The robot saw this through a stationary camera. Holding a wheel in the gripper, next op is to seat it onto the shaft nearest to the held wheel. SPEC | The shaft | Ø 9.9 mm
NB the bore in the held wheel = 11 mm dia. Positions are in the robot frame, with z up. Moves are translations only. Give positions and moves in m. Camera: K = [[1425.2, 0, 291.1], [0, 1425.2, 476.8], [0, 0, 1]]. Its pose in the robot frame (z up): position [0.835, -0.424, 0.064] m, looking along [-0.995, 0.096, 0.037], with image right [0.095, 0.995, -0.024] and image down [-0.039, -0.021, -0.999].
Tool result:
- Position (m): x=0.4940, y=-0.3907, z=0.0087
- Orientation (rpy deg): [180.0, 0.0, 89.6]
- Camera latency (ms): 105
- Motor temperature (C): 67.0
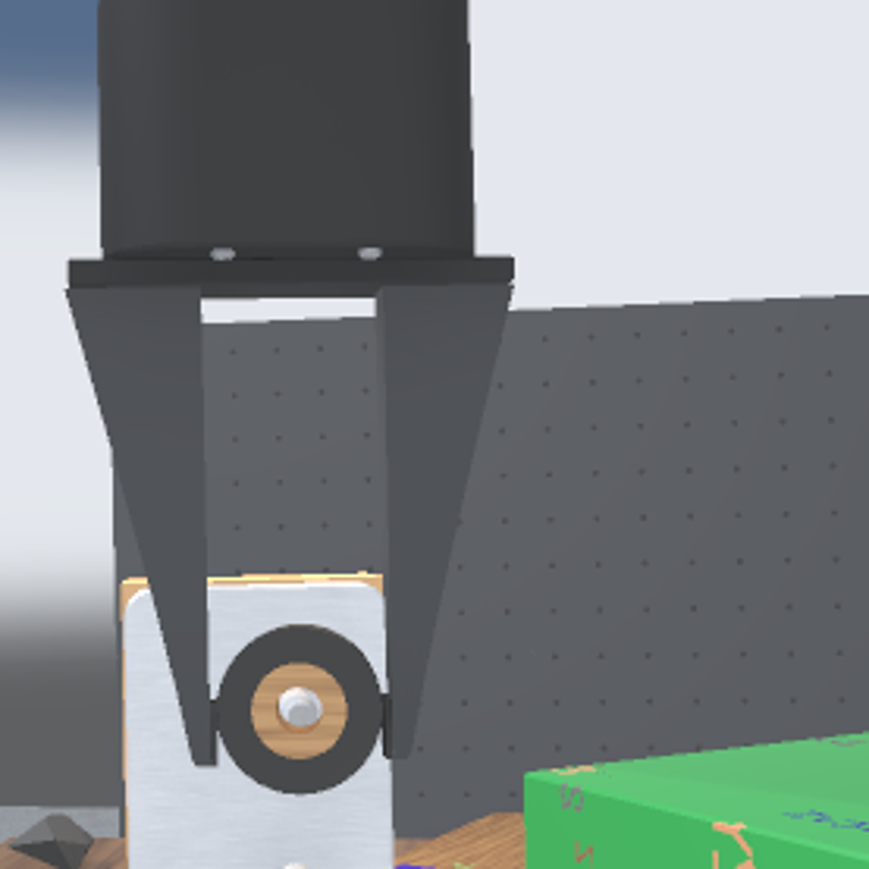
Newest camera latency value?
105 ms
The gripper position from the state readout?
x=0.4940, y=-0.3907, z=0.0087
